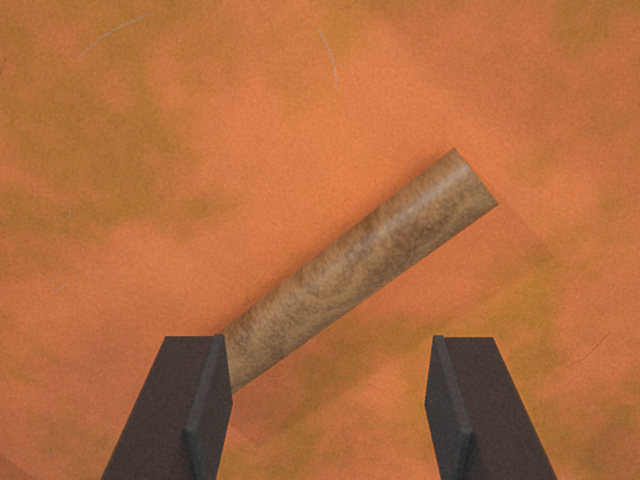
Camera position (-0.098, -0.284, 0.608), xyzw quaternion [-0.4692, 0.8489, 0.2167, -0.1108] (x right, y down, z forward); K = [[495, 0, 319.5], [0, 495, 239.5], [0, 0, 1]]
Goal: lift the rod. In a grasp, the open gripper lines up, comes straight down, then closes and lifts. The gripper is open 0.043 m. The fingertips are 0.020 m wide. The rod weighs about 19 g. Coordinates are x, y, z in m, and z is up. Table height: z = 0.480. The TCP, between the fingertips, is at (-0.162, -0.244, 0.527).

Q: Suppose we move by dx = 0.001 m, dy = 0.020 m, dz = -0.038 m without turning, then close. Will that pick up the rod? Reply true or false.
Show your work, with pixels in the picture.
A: Open fingertips: (196, 301) and (342, 302)
Their height above the table: 0.009 m
Way in: a finger hits the rod at (345, 293).
Answer: false

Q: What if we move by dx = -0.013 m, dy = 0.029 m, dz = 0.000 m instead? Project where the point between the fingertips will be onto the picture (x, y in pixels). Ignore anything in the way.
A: (254, 453)

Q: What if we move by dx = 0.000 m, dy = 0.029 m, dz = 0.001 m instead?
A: (220, 423)
